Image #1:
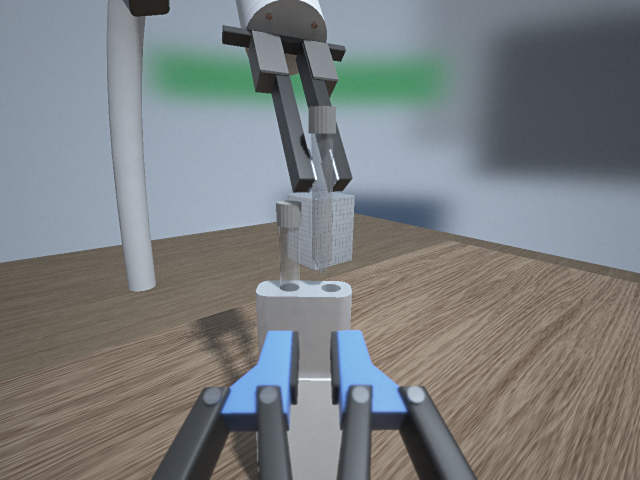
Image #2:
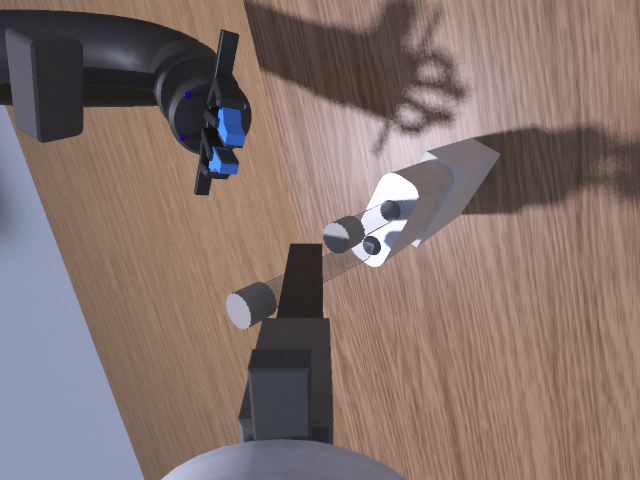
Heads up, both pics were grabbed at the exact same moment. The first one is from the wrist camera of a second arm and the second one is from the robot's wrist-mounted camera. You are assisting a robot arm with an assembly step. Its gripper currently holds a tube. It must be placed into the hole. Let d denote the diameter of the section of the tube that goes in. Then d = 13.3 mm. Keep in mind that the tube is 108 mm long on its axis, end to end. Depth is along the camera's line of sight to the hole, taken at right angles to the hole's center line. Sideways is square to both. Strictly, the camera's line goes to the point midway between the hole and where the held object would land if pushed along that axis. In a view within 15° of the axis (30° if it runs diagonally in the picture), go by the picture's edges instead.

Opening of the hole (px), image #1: x=330, y=287
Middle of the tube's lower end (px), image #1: x=322, y=272
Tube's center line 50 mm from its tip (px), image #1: x=322, y=202
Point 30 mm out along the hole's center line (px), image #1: x=331, y=246
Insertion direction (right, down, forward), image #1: [-0.01, 0.96, 0.27]
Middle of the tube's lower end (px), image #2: x=371, y=245
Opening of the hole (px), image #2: x=371, y=245
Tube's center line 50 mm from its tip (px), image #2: x=322, y=270
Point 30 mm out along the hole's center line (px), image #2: x=347, y=260
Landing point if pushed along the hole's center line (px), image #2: x=379, y=241
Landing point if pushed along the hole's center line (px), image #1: x=322, y=286

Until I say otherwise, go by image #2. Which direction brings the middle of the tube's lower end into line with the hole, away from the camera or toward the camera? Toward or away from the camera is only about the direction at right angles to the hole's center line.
Away

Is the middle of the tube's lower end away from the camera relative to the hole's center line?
No

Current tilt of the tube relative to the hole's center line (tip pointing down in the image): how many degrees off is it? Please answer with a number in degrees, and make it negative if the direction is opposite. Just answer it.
+3

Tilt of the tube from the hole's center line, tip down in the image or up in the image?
Down

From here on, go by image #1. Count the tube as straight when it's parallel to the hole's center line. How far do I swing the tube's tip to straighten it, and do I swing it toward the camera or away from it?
3°, toward the camera

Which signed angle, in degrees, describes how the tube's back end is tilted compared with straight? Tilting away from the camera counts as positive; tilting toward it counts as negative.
-3°
